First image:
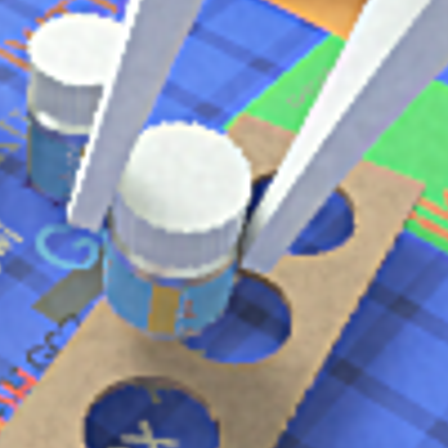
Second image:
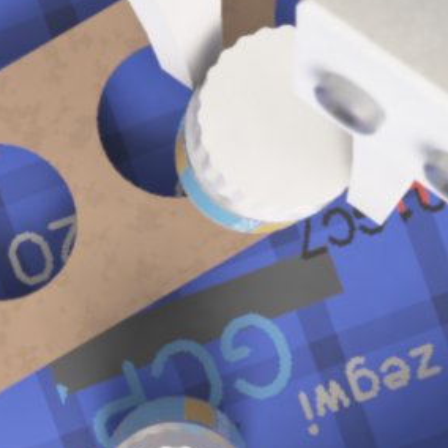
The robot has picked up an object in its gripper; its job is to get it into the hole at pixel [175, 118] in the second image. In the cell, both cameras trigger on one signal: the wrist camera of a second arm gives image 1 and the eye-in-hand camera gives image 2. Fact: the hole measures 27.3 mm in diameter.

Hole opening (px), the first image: (229, 313)
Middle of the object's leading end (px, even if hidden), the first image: (165, 289)
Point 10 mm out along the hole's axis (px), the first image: (235, 282)
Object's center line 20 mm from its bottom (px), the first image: (174, 234)
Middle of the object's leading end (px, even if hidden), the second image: (252, 155)
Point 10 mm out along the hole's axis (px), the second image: (175, 116)
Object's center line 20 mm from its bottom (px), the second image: (270, 137)
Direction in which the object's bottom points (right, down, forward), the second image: [-0.11, 0.09, 0.99]
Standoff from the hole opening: 8.2 mm
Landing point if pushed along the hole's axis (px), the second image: (250, 155)
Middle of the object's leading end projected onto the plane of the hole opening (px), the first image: (162, 315)
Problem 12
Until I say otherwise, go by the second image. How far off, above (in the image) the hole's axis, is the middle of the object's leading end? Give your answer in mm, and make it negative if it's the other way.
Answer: -6.3
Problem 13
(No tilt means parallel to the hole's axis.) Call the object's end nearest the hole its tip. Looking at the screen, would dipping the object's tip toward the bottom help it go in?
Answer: No
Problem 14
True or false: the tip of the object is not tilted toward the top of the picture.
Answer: True
